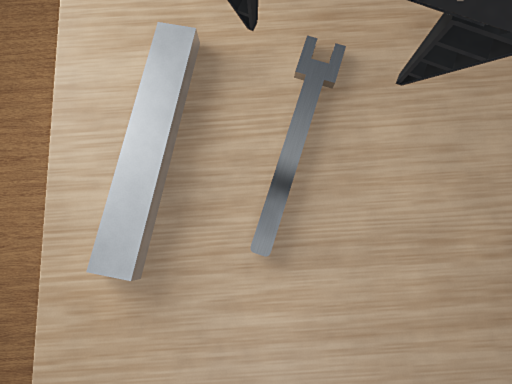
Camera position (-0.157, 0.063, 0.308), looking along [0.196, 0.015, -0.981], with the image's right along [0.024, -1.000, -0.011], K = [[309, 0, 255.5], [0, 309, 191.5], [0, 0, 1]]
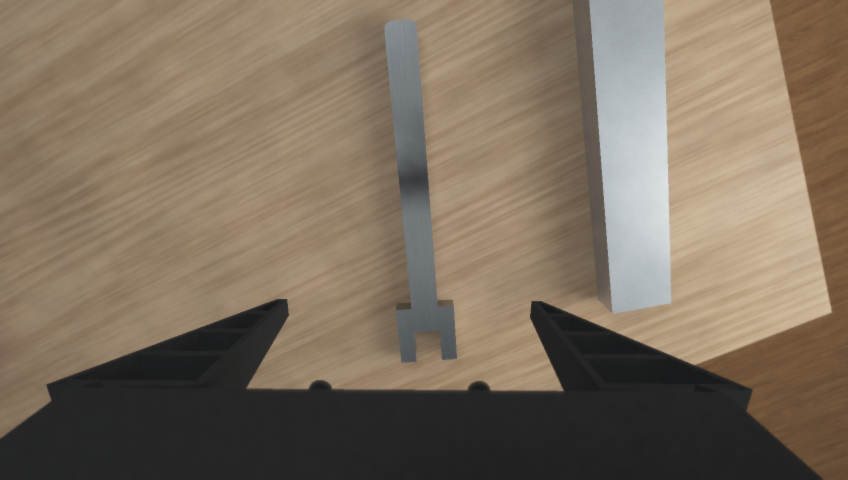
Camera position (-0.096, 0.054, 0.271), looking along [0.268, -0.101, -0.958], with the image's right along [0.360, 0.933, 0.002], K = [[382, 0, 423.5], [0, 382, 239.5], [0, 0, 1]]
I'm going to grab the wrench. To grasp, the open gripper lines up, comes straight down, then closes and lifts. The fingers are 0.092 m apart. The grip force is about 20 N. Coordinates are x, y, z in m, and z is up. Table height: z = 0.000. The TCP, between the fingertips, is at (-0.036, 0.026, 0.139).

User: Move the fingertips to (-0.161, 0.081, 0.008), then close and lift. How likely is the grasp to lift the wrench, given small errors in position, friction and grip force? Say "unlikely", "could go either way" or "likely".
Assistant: unlikely

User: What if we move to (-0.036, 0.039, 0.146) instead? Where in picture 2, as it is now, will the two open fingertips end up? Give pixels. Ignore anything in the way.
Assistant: (314, 304) and (570, 306)

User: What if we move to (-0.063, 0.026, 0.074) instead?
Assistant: (307, 206) and (482, 208)

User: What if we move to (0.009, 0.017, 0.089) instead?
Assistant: (343, 340) and (514, 341)

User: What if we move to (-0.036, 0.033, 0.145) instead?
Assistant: (301, 307) and (555, 309)
